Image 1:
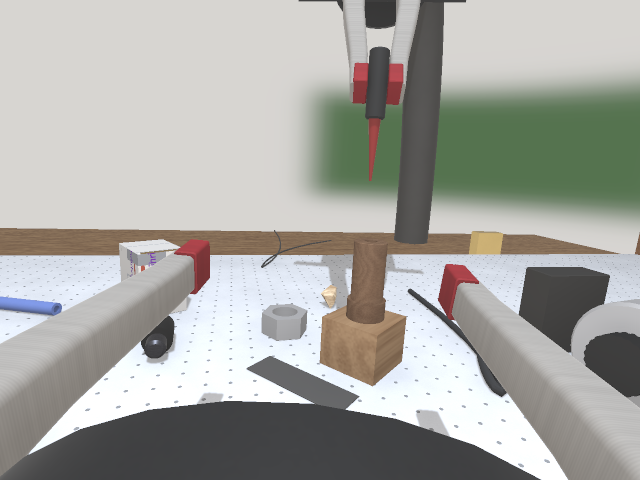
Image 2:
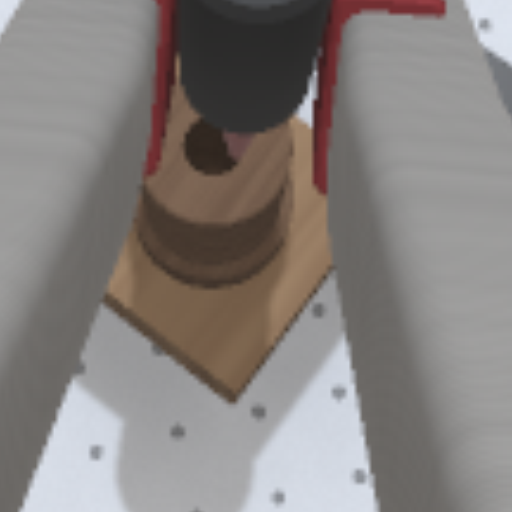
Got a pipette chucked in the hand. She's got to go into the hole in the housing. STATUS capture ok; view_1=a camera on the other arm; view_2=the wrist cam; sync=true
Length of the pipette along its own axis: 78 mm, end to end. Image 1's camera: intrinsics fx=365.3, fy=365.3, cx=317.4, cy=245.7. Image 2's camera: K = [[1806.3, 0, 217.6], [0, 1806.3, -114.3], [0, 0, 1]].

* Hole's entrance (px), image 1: [371, 241]
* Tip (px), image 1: [370, 180]
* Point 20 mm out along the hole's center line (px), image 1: [373, 210]
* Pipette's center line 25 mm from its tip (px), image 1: [373, 140]
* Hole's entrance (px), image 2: [213, 145]
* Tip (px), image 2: [236, 153]
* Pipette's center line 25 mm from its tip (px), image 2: [242, 103]
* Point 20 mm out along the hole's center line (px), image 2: [214, 114]
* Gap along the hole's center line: 38.2 mm
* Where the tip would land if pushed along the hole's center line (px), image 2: [231, 208]
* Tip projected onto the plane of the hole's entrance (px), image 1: [365, 238]
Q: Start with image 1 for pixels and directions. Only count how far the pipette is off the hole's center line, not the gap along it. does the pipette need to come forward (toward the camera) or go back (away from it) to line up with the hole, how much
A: forward, 8.0 mm
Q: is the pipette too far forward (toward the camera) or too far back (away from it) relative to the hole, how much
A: too far back, 8.0 mm
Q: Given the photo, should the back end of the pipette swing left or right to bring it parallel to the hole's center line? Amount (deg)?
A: 0°
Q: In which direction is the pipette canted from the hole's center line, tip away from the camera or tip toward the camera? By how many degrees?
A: 0°
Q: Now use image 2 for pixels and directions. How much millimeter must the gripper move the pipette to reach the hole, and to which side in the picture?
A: 2.4 mm to the left
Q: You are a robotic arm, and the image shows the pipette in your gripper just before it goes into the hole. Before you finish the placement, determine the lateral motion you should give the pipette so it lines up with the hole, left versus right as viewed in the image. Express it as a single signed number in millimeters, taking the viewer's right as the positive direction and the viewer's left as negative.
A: -2.4 mm
